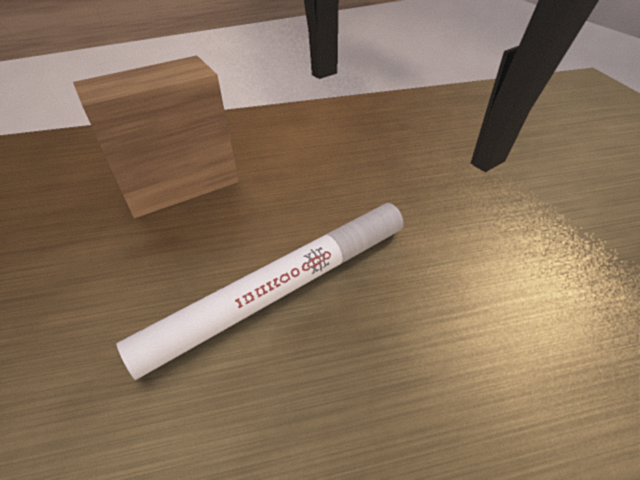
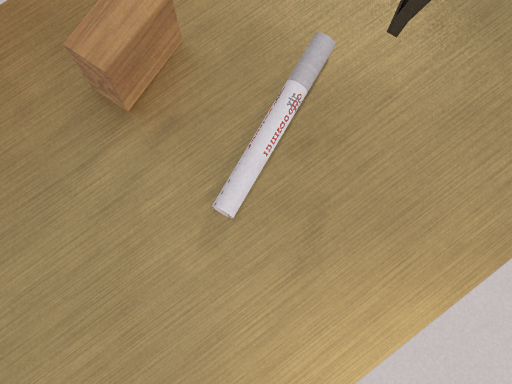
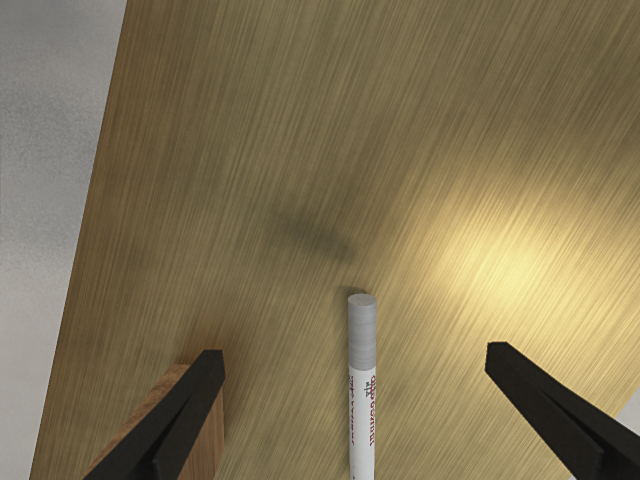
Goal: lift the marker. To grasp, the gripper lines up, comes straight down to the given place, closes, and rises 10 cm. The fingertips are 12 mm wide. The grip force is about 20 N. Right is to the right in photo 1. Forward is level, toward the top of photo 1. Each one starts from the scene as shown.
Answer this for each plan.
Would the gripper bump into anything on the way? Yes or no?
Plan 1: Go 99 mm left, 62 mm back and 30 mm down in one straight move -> No
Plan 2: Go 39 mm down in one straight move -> No
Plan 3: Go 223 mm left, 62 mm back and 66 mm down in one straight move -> Yes
